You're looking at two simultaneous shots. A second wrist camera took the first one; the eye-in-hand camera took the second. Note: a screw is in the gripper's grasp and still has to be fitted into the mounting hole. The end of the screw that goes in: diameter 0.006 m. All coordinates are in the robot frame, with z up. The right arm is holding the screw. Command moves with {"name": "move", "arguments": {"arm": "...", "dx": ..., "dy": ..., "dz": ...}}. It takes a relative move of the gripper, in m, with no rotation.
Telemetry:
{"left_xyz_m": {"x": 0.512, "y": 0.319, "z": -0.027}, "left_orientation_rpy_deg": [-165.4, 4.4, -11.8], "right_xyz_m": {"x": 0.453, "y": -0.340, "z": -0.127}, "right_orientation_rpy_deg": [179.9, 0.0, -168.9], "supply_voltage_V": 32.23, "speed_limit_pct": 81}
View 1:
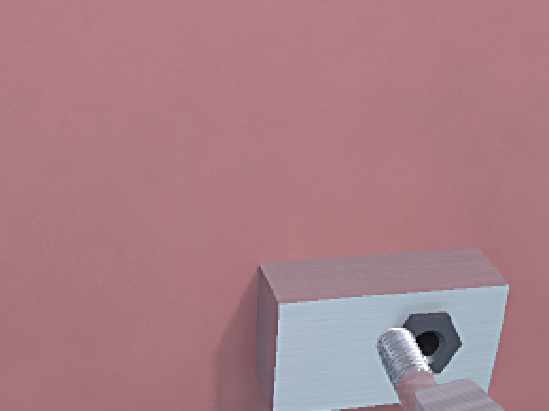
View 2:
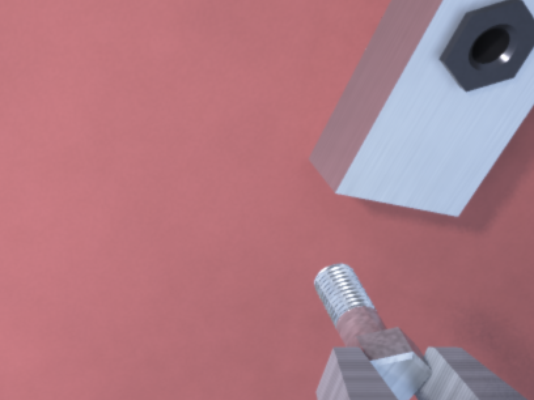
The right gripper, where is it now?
{"x": 0.453, "y": -0.340, "z": -0.127}
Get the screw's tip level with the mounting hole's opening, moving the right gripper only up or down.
{"name": "move", "arguments": {"arm": "right", "dx": 0.000, "dy": 0.000, "dz": -0.042}}
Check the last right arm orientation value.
[179.9, 0.0, -168.9]
